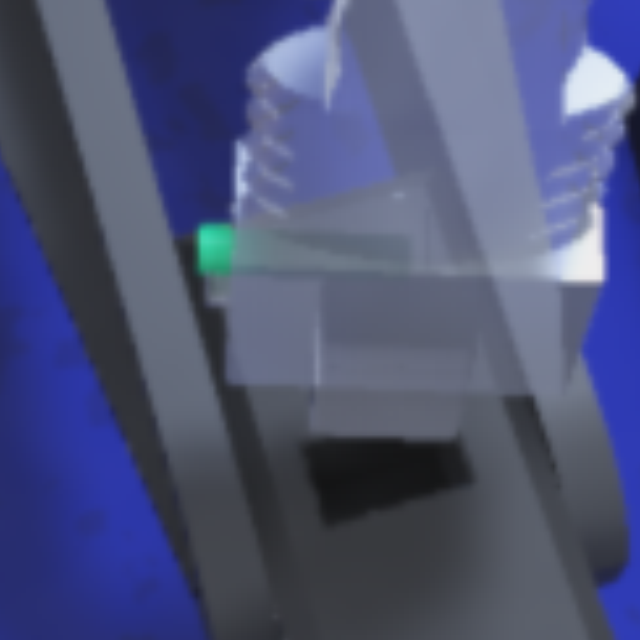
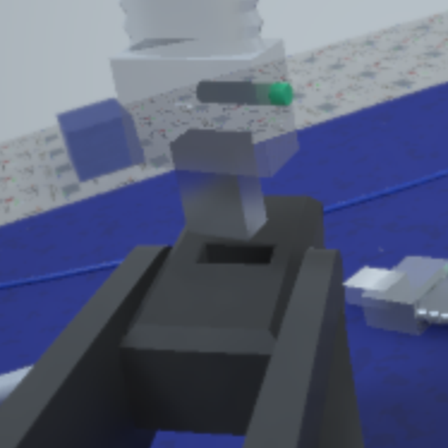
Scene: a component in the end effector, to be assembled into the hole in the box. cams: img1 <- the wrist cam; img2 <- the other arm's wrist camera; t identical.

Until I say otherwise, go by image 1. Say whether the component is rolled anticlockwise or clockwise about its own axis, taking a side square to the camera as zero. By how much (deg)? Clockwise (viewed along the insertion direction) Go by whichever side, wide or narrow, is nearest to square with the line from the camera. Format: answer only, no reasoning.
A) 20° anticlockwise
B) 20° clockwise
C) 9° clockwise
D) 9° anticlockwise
D
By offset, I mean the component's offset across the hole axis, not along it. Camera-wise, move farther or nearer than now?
Nearer
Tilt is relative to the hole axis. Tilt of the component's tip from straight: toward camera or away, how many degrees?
Toward, 5°
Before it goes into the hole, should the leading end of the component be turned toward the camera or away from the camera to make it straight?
away
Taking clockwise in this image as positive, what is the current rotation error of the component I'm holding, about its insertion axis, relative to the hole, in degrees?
+18°
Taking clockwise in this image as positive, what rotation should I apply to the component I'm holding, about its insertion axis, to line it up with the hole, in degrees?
-18°
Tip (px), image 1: (382,403)
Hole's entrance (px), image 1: (387,461)
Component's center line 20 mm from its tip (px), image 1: (408,265)
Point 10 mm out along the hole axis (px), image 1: (391,411)
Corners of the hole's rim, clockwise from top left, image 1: (302,443), (445,401), (472,479), (326,524)
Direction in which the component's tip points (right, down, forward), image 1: [-0.11, 0.60, 0.79]
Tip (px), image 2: (227,228)
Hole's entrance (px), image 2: (236,252)
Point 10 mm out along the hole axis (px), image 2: (230,191)
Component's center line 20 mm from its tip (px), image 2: (202,97)
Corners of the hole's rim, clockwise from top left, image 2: (205,242), (275,243), (269,263), (196,261)
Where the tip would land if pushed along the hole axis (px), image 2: (231,260)
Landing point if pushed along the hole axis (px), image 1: (380,430)
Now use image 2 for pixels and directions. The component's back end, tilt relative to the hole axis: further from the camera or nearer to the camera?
Nearer
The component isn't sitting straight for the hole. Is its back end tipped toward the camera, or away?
Toward
